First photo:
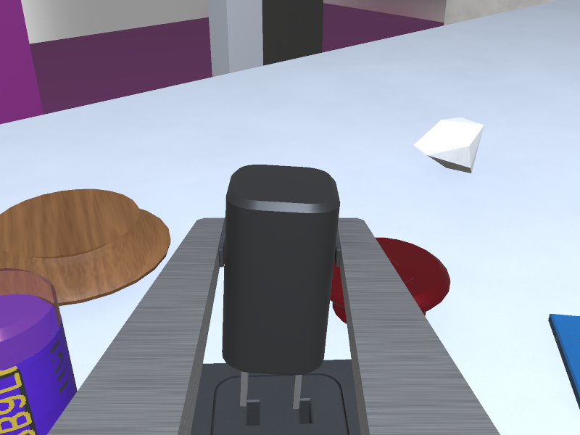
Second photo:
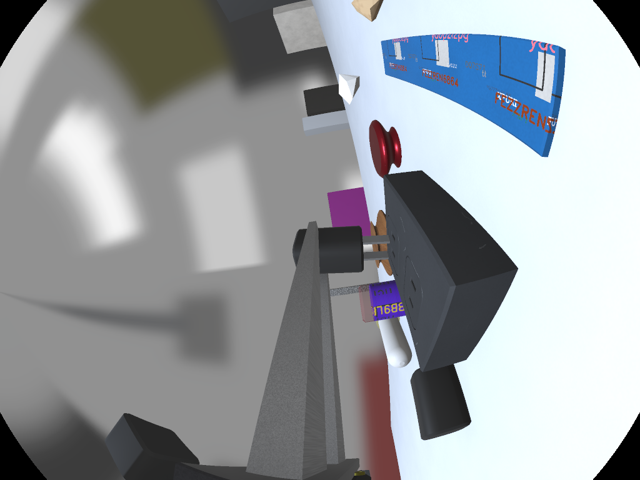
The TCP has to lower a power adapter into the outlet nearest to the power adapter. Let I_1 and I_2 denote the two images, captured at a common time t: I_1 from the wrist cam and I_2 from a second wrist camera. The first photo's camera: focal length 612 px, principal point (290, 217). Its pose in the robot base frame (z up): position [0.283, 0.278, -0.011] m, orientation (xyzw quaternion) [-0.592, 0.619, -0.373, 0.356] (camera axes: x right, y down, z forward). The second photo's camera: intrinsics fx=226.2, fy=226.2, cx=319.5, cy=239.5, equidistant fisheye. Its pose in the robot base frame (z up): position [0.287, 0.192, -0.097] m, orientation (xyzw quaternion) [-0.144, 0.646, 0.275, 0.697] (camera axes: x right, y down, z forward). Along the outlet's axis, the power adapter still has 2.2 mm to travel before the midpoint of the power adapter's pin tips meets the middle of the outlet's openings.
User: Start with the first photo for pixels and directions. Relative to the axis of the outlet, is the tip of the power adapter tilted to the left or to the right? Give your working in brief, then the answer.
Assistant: Tip at (269, 400)
50 mm back along its center line: (282, 211)
If it were straight, that would be at (266, 219)
The difference has a component of 16.1 px to the right
At about 4.77 px/mm, that's 16.1 / 4.77 = 3.4 mm
Its back end leans asin(3.4 / 50) = 4° that way, so its tip points to the left
So: left
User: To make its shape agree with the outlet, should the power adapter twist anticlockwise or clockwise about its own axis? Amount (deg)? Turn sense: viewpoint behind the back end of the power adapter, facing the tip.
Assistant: 3° anticlockwise
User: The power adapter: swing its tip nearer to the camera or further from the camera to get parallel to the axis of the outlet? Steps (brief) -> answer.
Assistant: If it were straight, the power adapter would be seen about 46° from end-on
It's seen about 50° from end-on
Its back end leans 50 - 46 = 4° further from the camera, so its tip points nearer to the camera
So: further
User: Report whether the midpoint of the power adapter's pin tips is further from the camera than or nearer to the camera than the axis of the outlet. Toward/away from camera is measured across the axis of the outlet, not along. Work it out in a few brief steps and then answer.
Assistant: The first photo: tip at (269, 400), outlet at (279, 411)
The second photo: tip at (389, 247), outlet at (393, 245)
Let g be the gap along the axis, d the offset away from the first photo's camera, and s the offset to the right in the first photo
s ≈ -2.2 mm
In the first photo it looks 2.7 mm out along the axis: 0.7 g + 0.71 d + 0.01 s = 2.7
In the second photo it looks 2.7 mm out along the axis: 0.98 g + 0.15 d - 0.12 s = 2.7
Solving: g = 2.2 mm, d = 1.6 mm
So: further
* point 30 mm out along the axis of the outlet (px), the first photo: (277, 311)
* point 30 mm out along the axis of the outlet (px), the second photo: (344, 253)
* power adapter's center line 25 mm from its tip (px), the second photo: (348, 249)
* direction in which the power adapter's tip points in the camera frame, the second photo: [0.99, -0.05, -0.15]
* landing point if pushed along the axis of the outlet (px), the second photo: (392, 246)
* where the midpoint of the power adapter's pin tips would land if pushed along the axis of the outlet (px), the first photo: (269, 406)
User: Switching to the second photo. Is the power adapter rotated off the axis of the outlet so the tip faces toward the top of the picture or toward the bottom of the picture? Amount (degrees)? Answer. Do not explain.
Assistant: 6° down
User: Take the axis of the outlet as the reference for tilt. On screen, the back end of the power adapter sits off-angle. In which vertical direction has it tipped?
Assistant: Up
